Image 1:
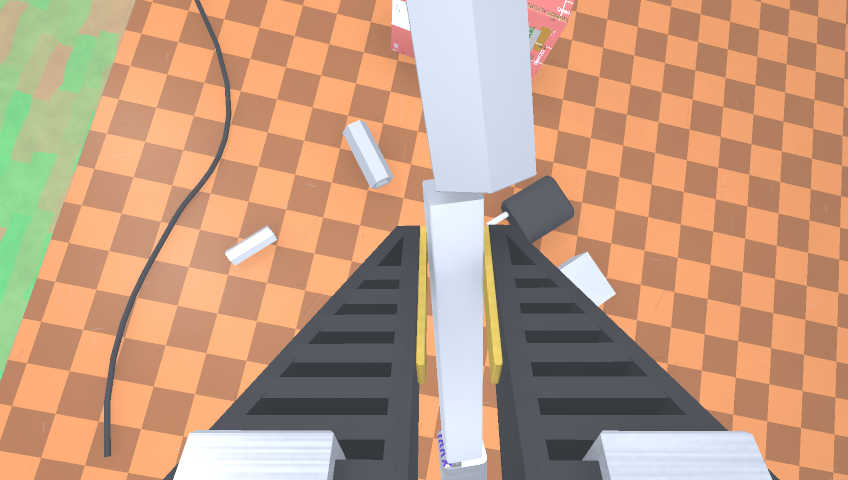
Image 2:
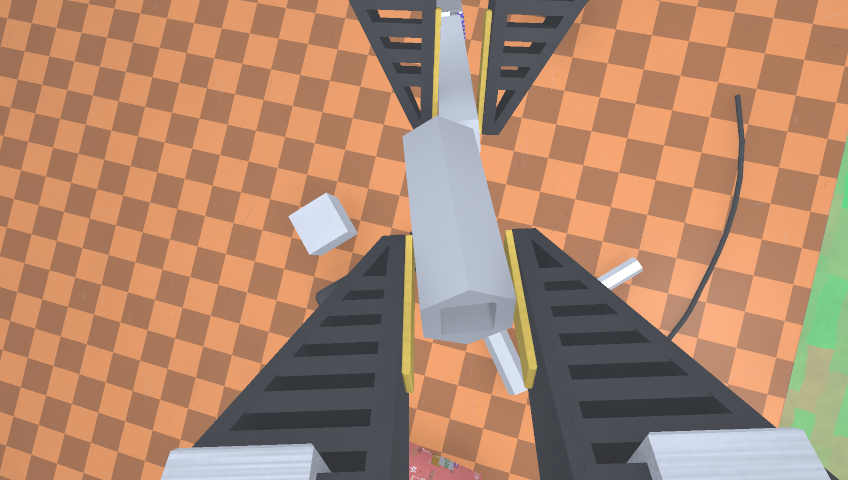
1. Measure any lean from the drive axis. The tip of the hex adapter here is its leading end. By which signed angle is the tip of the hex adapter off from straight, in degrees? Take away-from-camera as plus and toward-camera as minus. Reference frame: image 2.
-9°
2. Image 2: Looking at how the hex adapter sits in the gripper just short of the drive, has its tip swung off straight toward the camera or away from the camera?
Its tip has swung 9° toward the camera.
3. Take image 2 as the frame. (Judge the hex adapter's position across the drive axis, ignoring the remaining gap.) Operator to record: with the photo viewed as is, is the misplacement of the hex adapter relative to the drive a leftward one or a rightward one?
Leftward
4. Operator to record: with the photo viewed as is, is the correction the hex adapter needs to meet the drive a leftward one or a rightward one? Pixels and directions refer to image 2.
Rightward
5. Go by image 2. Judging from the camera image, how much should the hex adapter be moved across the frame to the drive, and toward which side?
6 mm toward the right
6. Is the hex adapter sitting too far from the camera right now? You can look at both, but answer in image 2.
Yes
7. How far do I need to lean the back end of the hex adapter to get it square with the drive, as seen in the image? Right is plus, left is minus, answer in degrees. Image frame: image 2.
-5°
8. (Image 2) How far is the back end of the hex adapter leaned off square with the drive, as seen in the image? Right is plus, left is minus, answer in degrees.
5°
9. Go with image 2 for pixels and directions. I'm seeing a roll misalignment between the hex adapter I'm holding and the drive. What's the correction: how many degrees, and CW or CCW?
4° CCW
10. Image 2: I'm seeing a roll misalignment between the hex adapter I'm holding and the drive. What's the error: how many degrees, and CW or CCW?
4° CW
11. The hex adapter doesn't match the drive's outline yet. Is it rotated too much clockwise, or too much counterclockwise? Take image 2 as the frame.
It's rotated too much clockwise.
